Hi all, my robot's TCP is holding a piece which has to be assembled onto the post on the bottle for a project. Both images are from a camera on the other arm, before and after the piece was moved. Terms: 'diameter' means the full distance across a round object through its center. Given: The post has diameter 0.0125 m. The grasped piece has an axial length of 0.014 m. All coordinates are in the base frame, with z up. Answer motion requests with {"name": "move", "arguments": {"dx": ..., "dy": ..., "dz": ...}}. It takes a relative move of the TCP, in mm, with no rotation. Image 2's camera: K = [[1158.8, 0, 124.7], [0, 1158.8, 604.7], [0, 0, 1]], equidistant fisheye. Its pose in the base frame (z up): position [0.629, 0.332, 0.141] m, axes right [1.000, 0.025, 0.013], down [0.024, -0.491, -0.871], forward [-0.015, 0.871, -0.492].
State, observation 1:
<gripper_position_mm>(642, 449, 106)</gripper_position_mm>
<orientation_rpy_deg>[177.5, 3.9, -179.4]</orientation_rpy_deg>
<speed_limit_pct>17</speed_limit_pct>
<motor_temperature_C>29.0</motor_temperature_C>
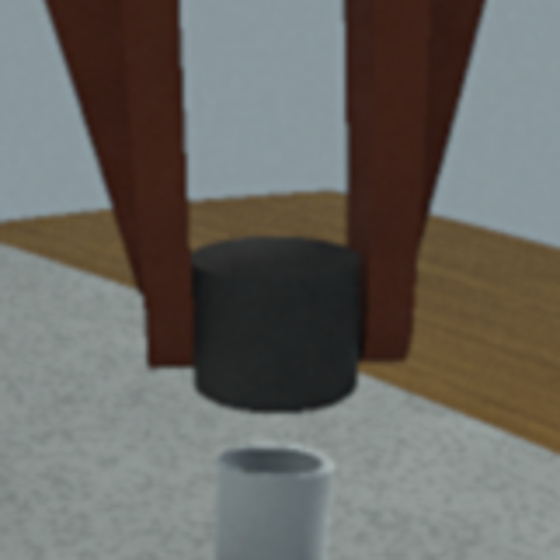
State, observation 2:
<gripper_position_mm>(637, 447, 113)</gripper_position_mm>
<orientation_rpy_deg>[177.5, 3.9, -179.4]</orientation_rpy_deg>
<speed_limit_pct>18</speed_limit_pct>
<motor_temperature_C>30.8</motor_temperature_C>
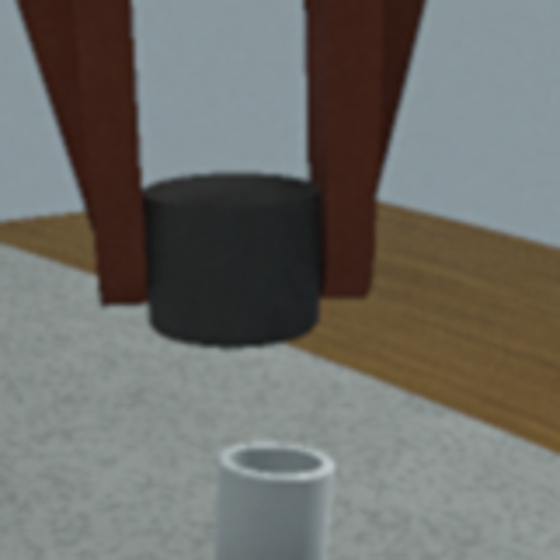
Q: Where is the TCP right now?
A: (637, 447, 113)
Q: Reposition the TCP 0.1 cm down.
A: {"name": "move", "arguments": {"dx": 0, "dy": 0, "dz": -1}}
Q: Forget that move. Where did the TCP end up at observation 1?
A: (642, 449, 106)
